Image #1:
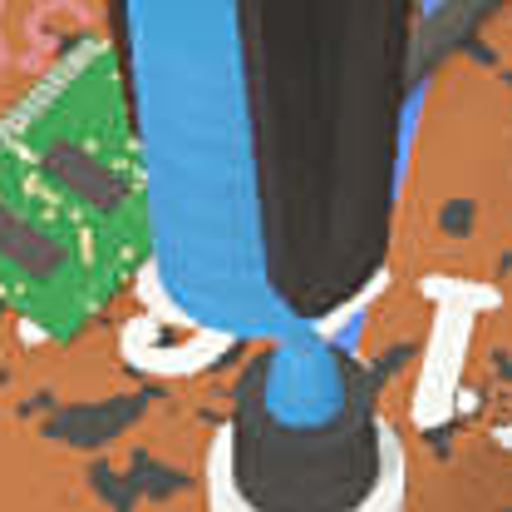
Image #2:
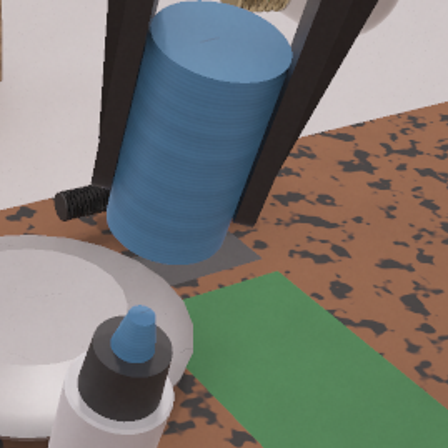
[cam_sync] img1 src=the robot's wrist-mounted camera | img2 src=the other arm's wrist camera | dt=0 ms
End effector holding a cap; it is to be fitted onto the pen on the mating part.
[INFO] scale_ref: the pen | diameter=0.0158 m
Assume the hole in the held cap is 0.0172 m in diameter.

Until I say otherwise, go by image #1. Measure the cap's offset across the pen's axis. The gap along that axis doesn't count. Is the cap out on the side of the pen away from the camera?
No
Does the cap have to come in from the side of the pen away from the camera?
No
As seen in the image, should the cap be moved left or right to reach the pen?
Right
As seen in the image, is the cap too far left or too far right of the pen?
Too far left
